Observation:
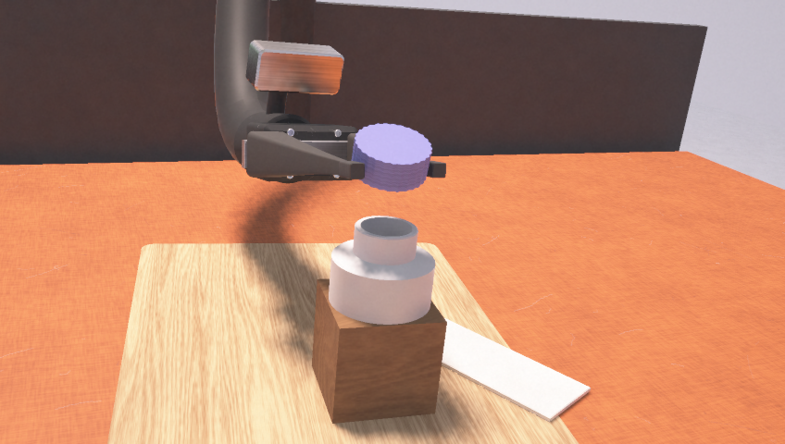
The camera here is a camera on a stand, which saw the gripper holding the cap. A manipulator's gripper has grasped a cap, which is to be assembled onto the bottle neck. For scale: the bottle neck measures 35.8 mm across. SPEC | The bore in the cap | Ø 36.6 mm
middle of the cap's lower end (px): (388, 170)
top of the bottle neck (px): (386, 226)
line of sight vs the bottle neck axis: 69.1 degrees
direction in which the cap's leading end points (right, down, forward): [-0.15, 0.80, 0.59]
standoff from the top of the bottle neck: 31.1 mm
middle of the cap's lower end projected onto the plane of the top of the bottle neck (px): (383, 222)
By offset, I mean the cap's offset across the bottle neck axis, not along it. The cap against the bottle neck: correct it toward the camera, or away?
toward the camera
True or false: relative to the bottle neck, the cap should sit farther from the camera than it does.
False
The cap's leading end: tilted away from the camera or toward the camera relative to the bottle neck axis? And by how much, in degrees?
away, 15.5 degrees
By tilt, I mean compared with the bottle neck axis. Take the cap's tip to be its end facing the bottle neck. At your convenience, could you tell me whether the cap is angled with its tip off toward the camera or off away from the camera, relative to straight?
Away
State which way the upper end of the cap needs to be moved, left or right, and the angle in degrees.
Left, 4.2 degrees
